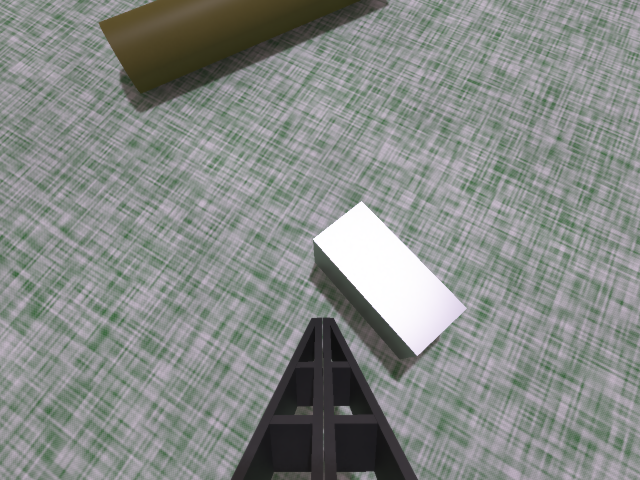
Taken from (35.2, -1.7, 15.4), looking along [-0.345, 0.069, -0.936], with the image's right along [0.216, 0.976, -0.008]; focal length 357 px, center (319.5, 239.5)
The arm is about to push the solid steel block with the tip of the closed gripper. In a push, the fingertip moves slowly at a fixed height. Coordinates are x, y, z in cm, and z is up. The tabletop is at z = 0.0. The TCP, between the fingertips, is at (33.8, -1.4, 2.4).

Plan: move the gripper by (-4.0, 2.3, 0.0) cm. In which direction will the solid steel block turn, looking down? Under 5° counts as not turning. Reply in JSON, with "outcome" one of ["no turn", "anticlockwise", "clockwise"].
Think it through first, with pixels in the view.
The push goes from (322, 332) to (358, 219).
In the view, it goes mostly up.
The center of mass is at (381, 282). Projected to the push's height, it's at (384, 276).
The push's line passes left of the center of mass.
Pushing up, left of the center of mass, turns it clockwise.
Answer: {"outcome": "clockwise"}

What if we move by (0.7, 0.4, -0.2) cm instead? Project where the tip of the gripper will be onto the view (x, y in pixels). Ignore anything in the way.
(339, 351)
